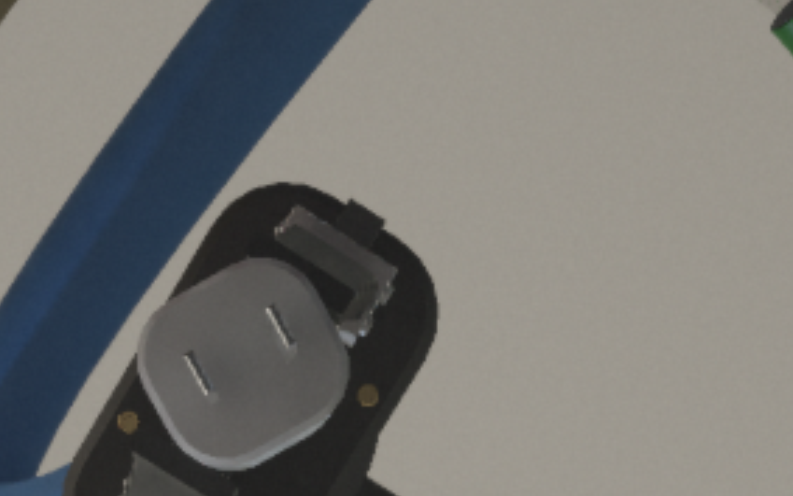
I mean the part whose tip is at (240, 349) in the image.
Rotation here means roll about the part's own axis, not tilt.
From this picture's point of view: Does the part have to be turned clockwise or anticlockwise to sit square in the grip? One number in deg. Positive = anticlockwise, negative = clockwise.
29
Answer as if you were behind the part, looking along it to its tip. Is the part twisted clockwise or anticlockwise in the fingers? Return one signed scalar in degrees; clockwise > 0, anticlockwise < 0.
-29
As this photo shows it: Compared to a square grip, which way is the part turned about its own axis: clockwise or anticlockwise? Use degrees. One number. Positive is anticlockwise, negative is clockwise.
-29
